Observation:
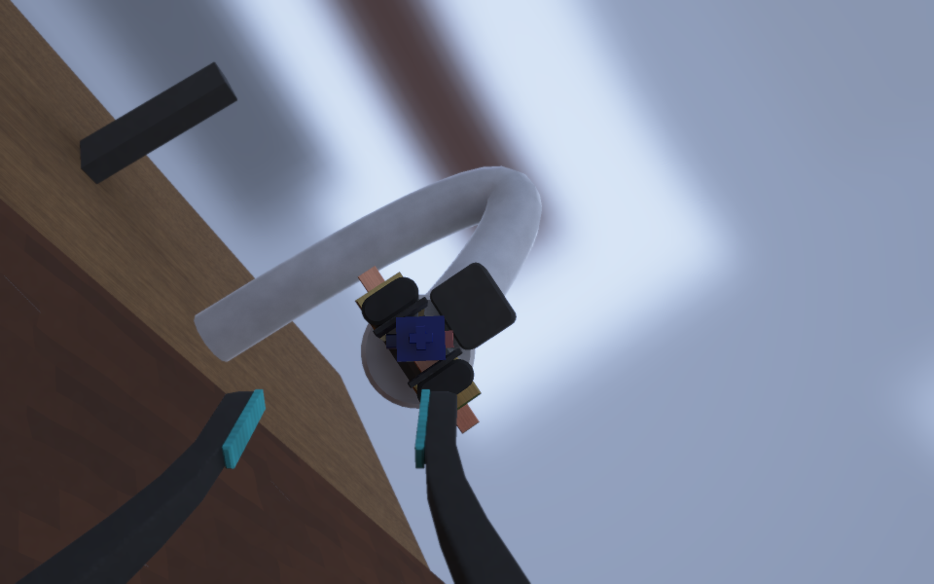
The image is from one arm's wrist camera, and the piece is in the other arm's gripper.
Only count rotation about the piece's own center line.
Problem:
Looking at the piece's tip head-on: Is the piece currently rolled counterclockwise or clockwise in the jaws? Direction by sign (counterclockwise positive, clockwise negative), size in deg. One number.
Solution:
-32
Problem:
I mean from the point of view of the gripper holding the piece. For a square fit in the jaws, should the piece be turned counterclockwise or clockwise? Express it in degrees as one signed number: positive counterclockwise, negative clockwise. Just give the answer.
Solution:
-32
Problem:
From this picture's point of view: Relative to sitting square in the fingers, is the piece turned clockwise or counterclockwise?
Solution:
clockwise
